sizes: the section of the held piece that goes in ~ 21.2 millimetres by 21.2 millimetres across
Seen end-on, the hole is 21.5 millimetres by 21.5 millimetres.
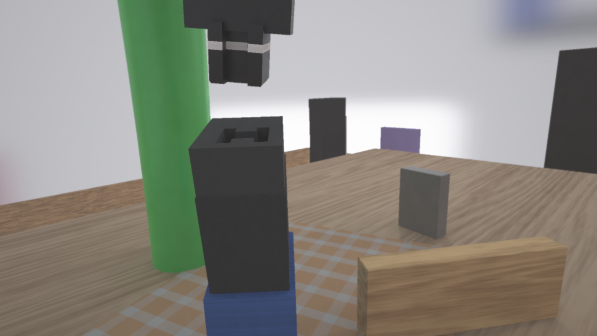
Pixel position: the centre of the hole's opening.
(244, 134)

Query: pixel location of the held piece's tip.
(241, 81)

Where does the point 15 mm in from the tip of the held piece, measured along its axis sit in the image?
(241, 44)

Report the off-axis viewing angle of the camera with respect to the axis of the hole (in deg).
73.2

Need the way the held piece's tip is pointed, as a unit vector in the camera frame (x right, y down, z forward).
[-0.07, 0.92, 0.39]

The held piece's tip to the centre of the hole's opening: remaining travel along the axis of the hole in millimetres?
22.5 mm

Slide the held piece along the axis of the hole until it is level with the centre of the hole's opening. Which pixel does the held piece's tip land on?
(245, 131)

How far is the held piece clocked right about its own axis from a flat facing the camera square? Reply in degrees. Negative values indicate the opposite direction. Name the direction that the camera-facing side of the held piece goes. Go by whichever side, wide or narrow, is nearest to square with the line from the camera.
-12.2

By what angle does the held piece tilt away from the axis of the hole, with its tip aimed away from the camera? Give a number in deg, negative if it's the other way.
1.1

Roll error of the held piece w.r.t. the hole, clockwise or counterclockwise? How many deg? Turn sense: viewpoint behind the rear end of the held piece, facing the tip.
5.5° clockwise

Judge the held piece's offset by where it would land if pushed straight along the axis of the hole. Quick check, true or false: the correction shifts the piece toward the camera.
True

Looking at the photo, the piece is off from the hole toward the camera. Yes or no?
No

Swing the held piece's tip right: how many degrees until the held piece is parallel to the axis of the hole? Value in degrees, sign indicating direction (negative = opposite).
5.0

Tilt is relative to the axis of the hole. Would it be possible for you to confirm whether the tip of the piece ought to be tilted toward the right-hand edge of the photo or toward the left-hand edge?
It ought to be tilted toward the right-hand edge.

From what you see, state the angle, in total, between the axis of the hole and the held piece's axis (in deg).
5.2
